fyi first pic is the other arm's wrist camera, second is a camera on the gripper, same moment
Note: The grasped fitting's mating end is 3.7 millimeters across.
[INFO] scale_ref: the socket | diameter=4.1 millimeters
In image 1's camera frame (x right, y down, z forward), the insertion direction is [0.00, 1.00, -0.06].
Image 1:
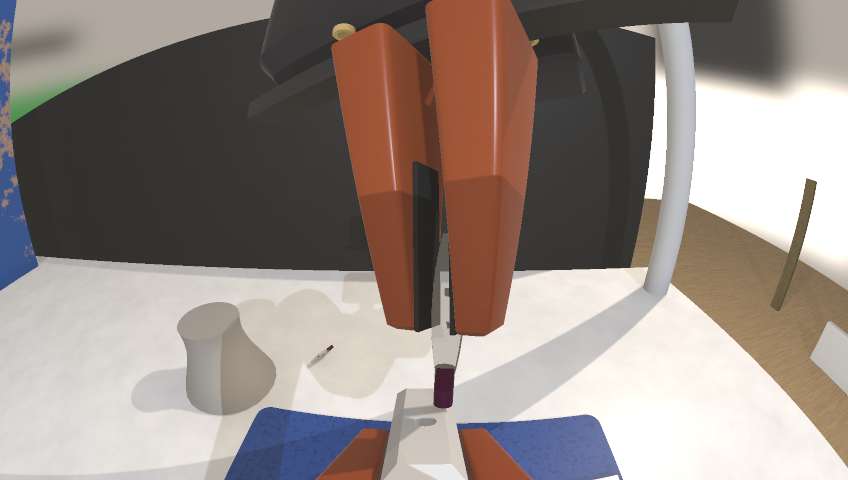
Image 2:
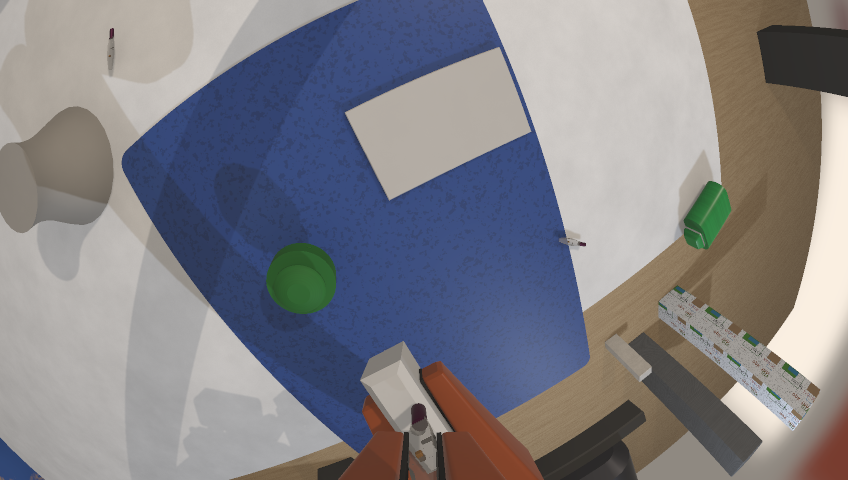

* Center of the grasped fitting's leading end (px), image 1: (442, 404)
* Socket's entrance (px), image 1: (425, 421)
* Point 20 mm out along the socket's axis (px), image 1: (425, 312)
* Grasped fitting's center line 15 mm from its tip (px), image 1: (446, 330)
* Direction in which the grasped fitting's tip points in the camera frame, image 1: [-0.04, 1.00, -0.04]
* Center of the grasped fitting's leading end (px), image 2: (418, 409)
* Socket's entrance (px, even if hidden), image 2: (417, 429)
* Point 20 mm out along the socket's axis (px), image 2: (417, 476)
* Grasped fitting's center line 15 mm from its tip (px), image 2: (421, 440)
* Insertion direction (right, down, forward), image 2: [-0.01, 0.01, 1.00]
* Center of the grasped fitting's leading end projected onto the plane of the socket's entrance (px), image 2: (418, 407)
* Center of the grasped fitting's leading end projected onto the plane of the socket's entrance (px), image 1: (442, 407)
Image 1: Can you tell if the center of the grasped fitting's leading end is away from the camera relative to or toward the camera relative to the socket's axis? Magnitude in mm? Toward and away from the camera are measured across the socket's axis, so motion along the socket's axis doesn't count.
Away, 5.9 mm
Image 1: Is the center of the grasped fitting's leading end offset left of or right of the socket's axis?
Right
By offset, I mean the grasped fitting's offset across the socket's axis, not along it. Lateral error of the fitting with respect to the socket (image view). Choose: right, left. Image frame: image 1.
Right
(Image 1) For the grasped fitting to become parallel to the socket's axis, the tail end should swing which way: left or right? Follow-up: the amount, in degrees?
Left, 2 degrees
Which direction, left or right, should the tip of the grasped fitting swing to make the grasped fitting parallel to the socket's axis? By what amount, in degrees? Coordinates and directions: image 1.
Right, 2 degrees
